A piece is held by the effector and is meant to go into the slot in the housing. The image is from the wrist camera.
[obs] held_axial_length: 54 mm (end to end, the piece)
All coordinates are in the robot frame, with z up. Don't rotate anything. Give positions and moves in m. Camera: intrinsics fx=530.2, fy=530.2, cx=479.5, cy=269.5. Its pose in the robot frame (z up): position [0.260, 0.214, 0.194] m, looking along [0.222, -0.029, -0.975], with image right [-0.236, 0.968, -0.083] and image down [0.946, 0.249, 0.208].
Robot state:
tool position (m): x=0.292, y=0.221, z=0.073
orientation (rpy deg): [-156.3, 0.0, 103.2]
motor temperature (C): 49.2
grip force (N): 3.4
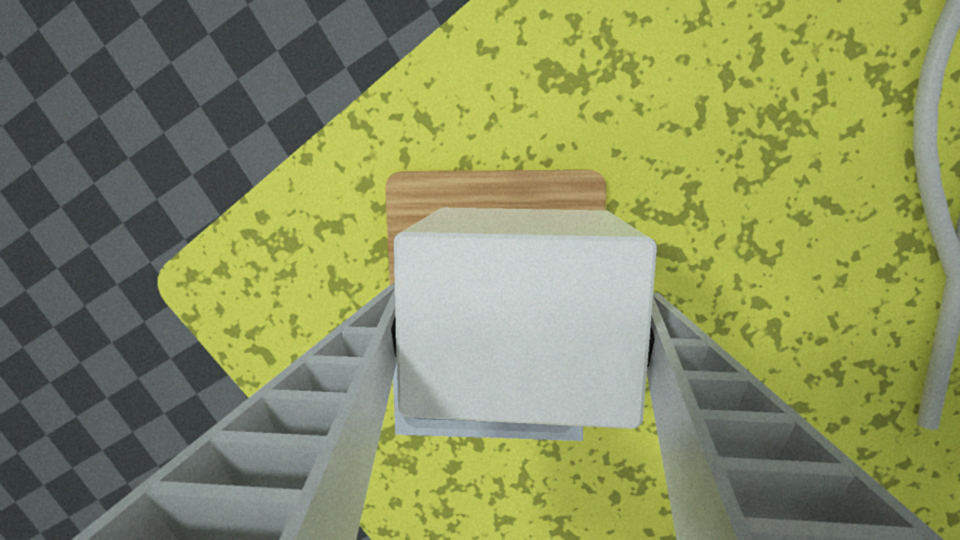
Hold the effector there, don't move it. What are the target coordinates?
x=0.292, y=0.221, z=0.073
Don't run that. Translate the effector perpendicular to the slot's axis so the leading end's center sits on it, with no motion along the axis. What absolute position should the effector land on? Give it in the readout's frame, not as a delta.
x=0.324, y=0.218, z=0.073
